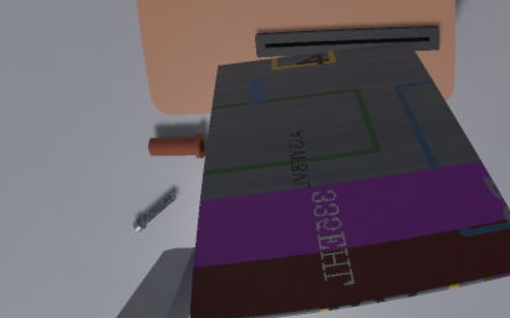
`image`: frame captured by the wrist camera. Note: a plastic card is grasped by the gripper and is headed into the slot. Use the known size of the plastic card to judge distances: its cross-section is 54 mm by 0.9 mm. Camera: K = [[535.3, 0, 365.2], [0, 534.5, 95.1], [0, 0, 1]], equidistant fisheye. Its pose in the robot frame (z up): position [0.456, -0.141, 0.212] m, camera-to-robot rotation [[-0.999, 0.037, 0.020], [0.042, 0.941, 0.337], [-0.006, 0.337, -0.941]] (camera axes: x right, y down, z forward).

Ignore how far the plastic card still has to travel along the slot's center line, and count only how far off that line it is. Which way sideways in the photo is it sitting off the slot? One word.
left
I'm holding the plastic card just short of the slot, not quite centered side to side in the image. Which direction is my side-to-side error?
Leftward.
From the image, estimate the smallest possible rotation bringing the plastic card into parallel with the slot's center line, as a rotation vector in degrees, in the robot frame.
[10, 10, 0]
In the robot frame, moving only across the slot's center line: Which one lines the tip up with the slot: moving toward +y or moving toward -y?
+y
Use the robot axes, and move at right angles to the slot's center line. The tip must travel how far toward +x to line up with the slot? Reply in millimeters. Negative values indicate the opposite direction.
-8
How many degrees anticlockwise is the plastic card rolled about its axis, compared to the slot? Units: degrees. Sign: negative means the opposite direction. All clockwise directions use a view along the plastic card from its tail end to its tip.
1.2
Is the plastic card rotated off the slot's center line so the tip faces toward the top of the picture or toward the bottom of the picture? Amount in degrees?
9.7° up
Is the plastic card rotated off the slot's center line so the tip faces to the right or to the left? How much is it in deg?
10.4° left
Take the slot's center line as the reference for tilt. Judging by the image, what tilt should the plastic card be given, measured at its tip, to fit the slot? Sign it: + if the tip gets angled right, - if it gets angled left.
10.4°
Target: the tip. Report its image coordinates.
[314, 54]
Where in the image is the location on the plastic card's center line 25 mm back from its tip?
[324, 98]
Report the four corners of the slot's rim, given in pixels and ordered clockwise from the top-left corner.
[268, 43], [426, 37], [426, 41], [268, 47]
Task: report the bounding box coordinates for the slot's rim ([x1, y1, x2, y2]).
[268, 37, 426, 47]
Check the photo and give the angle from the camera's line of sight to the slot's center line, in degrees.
14.2
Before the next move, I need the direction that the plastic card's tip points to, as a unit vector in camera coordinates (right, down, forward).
[-0.18, -0.49, 0.86]
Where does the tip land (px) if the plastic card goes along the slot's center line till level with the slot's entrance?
[322, 32]
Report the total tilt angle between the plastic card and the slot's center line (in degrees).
14.3
